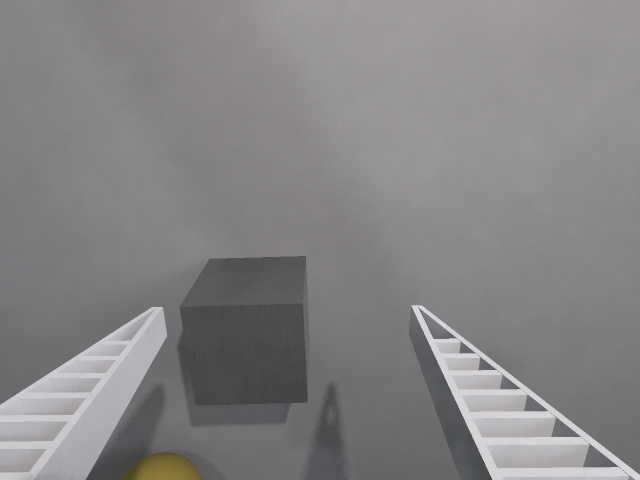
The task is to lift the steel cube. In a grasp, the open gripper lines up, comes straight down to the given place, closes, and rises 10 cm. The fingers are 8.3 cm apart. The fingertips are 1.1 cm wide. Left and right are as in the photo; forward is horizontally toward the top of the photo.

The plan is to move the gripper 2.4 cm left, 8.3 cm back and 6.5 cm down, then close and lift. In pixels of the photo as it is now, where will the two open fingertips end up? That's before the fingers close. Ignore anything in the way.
[181, 388] and [330, 387]

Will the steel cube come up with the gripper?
No

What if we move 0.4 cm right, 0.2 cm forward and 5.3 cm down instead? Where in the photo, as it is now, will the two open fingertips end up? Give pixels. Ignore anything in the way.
[212, 255] and [393, 254]

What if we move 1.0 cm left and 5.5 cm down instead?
[184, 257] and [363, 257]

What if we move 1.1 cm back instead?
[169, 349] and [407, 348]

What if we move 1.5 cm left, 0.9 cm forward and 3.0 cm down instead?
[151, 260] and [359, 259]

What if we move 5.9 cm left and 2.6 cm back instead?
[10, 386] and [241, 384]

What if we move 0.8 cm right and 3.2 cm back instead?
[198, 396] and [425, 395]

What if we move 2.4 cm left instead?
[93, 321] and [339, 320]

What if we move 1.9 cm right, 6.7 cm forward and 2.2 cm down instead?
[219, 111] and [467, 111]
